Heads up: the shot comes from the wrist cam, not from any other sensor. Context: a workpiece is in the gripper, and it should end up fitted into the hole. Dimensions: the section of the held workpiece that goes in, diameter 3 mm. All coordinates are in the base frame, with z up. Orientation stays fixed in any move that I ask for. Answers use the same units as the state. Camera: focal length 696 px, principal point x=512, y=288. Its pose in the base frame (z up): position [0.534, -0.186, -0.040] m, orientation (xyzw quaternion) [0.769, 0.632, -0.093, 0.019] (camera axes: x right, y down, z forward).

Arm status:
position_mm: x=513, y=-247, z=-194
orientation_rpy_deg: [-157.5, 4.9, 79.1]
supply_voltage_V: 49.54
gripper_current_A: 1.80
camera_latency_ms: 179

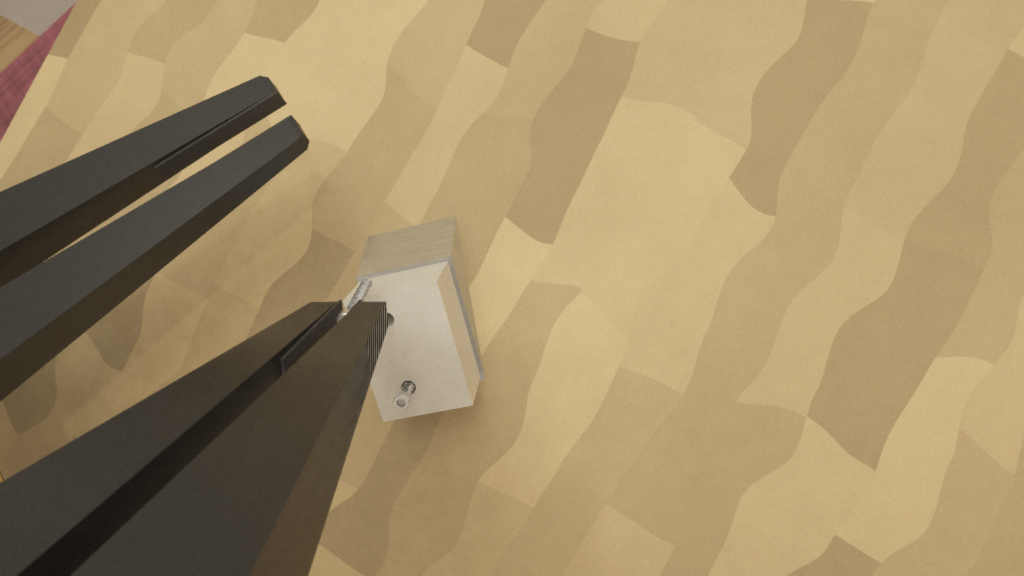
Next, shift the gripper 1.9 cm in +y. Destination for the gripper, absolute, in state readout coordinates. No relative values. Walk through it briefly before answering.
Now at x=513, y=-247, z=-194
Move by x=0, y=19, z=0
x: 513 + 0 = 513
y: -247 + 19 = -228
z: -194 + 0 = -194
Answer: x=513, y=-228, z=-194
